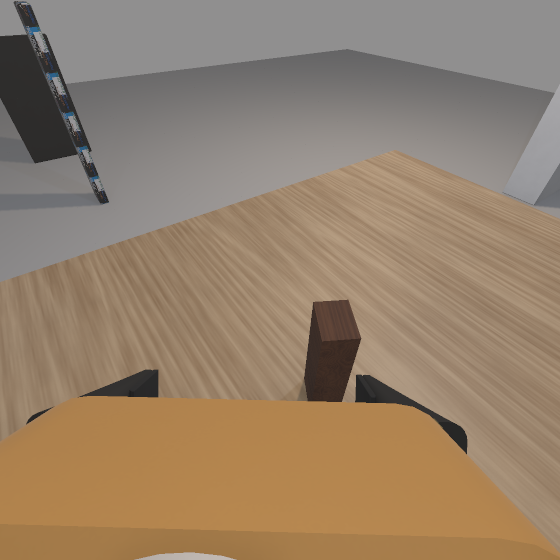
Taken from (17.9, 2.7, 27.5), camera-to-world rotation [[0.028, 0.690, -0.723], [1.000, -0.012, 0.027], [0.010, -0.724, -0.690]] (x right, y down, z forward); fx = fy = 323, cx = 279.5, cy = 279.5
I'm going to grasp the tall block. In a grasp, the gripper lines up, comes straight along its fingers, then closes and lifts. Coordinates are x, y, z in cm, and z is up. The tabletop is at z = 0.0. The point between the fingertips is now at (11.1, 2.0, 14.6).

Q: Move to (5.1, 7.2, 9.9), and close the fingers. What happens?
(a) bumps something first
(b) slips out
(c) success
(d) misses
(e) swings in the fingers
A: c
